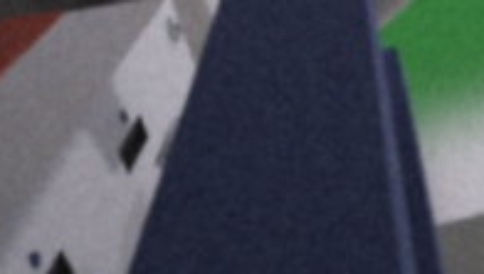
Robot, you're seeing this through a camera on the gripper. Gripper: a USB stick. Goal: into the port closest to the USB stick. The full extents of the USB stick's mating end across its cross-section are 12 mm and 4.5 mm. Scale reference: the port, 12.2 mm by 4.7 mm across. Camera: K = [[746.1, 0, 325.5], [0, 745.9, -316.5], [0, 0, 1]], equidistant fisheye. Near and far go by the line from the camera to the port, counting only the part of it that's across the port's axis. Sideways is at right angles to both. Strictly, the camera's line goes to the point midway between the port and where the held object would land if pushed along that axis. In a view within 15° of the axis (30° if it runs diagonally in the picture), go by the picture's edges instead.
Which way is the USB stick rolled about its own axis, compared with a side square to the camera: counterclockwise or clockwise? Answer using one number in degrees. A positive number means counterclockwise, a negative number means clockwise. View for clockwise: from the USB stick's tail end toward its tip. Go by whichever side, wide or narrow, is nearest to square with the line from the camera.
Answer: 18
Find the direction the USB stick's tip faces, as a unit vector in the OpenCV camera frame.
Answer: [-0.69, 0.72, 0.01]
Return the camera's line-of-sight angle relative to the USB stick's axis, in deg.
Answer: 56
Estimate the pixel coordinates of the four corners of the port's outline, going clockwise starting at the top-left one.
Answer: [139, 112], [149, 136], [128, 176], [117, 151]
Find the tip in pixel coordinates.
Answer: [173, 151]
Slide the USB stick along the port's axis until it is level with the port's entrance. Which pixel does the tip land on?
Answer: [129, 156]
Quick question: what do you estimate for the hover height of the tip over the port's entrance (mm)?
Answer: 7.3
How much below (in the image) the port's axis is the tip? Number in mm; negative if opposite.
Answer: 2.0
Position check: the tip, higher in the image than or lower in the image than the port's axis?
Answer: lower
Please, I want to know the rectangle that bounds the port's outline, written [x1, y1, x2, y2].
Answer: [117, 112, 149, 176]
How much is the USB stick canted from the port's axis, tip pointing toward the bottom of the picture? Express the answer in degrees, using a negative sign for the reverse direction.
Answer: 26
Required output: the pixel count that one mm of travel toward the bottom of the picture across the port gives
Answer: 6.2
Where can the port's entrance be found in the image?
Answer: [134, 143]
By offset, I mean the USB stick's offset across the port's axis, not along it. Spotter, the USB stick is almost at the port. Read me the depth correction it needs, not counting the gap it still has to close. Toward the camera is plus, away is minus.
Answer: -2.8 mm
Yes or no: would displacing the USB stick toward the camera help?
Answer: No
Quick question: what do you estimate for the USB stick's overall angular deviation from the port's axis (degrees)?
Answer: 30
